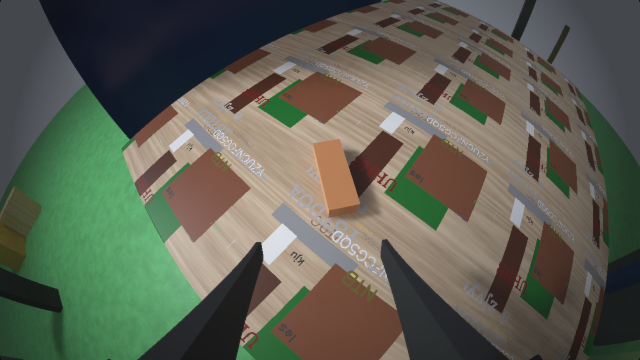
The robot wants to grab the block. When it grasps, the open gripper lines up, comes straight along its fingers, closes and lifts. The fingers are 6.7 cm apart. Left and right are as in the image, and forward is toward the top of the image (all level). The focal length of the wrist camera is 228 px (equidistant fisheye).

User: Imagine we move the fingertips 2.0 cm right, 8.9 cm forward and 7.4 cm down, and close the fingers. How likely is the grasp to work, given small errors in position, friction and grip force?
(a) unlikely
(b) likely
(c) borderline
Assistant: b

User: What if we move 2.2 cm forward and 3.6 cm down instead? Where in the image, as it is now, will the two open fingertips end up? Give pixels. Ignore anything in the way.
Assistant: [277, 232] and [367, 230]

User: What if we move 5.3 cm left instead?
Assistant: [184, 243] and [286, 249]

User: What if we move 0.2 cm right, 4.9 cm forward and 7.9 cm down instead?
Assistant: [289, 218] and [359, 216]

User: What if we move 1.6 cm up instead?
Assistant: [254, 242] and [388, 240]
